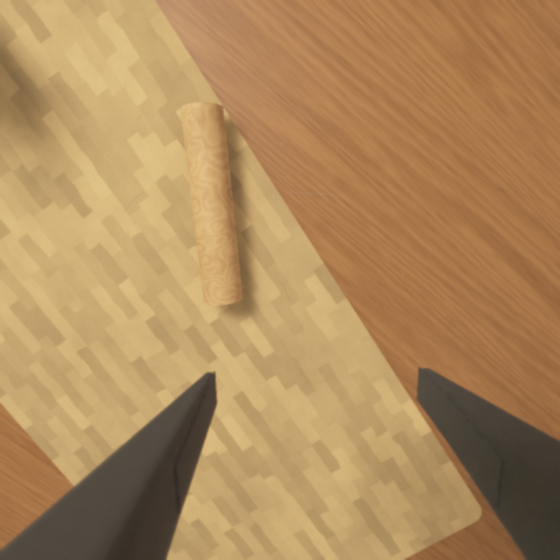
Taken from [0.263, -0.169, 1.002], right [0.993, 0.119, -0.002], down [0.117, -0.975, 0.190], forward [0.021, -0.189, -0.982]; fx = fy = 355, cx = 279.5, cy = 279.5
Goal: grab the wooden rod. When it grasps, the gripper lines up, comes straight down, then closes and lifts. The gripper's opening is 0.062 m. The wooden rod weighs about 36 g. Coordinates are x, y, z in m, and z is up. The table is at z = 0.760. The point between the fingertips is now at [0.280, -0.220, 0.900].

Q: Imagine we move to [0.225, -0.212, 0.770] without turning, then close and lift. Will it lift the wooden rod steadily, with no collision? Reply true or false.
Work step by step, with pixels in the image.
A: Open fingertips: [169, 271] and [262, 269]
Their height above the table: 0.010 m
Way in: clear.
The fingers overlap it by 0.016 m from their tips.
Width at the pads: 0.024 m
Once gripped, the pads press on it head-on.
Weight: about 36 g
Center of mass: [213, 209], 0.040 m horizontally from the middle of where it's gripped
The pads can hold that.
Answer: true

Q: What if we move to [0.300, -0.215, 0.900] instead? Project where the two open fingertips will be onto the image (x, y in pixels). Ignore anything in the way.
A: [282, 380] and [484, 377]

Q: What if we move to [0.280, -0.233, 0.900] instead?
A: [212, 426] and [409, 422]

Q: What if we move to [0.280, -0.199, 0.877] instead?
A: [232, 304] and [403, 300]

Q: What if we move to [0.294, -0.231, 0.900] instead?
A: [254, 424] and [451, 420]
